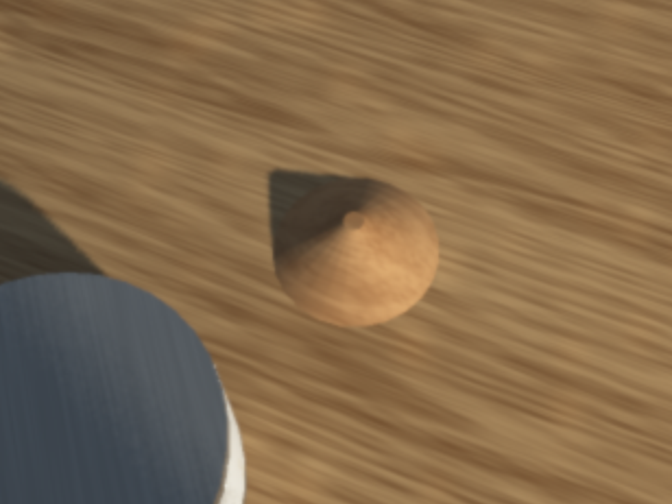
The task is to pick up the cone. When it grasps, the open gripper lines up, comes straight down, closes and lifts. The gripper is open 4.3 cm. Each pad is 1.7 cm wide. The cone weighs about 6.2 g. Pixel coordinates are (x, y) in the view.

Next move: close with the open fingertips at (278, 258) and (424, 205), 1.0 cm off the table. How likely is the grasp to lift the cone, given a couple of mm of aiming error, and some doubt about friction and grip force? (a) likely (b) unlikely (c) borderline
b
